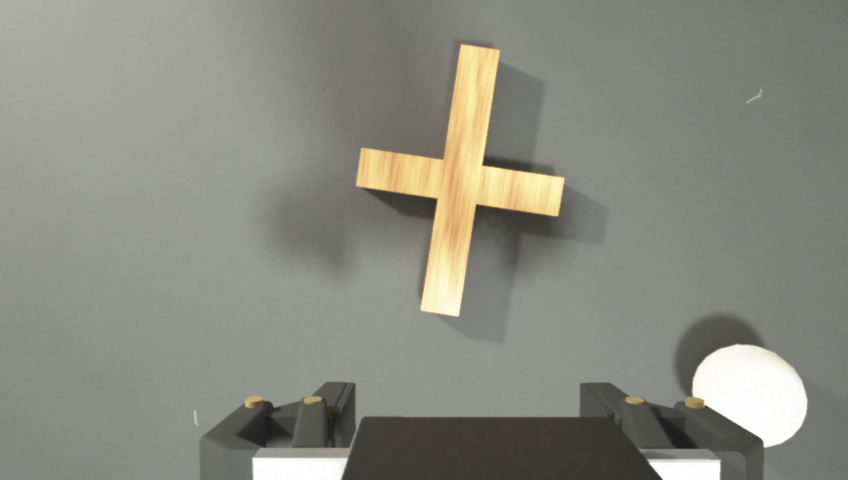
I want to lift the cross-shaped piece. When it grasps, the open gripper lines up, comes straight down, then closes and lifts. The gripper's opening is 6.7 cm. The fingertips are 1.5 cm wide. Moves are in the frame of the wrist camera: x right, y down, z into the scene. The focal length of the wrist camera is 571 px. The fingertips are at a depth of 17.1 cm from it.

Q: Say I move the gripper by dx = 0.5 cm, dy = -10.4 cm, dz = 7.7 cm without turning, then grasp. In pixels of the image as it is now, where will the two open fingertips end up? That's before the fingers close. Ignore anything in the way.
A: (387, 116) and (541, 115)

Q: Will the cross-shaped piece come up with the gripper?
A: Yes

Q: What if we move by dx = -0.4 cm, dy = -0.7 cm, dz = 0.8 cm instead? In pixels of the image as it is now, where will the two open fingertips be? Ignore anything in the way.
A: (347, 377) and (560, 377)

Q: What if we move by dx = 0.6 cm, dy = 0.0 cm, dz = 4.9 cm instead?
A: (386, 369) and (560, 369)

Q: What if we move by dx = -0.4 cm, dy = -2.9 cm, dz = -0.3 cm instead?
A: (342, 310) and (570, 310)

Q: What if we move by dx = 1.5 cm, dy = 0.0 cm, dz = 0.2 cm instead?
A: (406, 404) and (628, 405)

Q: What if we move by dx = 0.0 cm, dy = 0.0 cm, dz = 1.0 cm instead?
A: (359, 397) and (570, 397)

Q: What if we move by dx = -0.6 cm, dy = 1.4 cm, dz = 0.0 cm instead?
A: (335, 452) and (559, 453)

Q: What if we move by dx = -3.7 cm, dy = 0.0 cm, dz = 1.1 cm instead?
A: (244, 396) and (453, 396)
